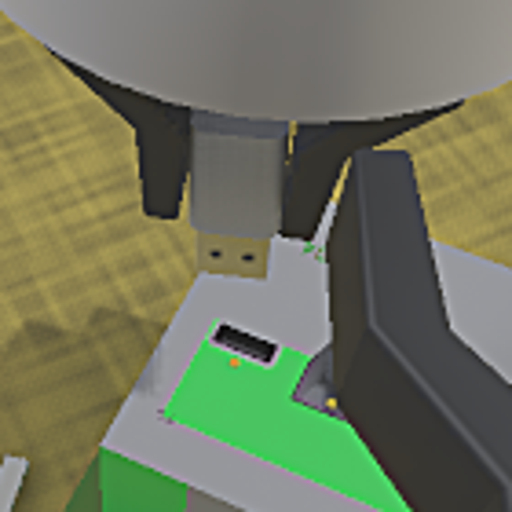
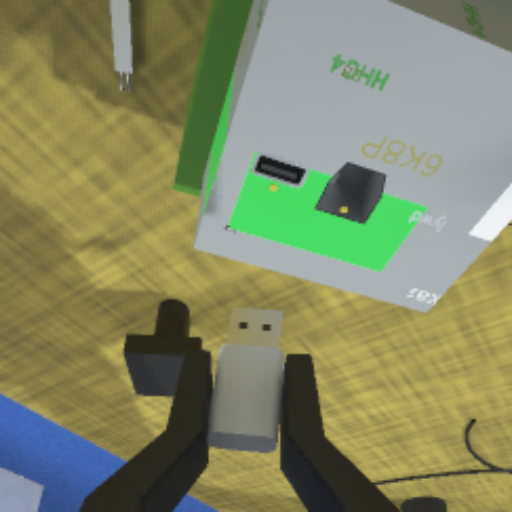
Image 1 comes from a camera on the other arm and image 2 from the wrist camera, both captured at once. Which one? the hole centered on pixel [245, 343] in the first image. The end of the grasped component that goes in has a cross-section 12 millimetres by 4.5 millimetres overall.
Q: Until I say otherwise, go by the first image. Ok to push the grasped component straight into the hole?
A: No. Swing the grasped component's rear end 2° to the right, pivoting on its tip. Roll it 16° clockwise, as seen from its rear end. Shift the grasped component 4.1 mm to the right and 10.8 mm away from the viewer. Then slide it straight in.
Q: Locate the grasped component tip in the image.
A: (232, 266)
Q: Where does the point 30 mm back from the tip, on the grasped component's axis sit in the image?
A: (239, 141)
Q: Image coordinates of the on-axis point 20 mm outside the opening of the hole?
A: (253, 284)
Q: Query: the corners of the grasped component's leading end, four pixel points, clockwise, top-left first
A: (199, 251), (270, 260), (267, 281), (195, 272)
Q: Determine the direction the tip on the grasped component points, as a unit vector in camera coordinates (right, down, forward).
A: [0.04, 0.60, 0.80]
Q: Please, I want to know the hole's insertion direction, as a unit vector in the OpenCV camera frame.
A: [0.00, 0.58, 0.81]
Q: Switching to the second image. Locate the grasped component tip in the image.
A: (256, 314)
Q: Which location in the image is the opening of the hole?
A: (280, 170)
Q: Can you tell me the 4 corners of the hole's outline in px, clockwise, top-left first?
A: (260, 154), (306, 169), (299, 185), (254, 170)
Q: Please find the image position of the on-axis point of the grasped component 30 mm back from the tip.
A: (244, 423)
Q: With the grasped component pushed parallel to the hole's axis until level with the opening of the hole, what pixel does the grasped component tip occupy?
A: (262, 205)
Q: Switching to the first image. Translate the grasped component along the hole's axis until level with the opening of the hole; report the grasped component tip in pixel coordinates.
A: (218, 386)
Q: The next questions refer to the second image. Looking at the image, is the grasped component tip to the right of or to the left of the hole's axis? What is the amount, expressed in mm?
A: left, 4.1 mm
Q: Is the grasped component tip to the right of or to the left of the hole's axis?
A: left
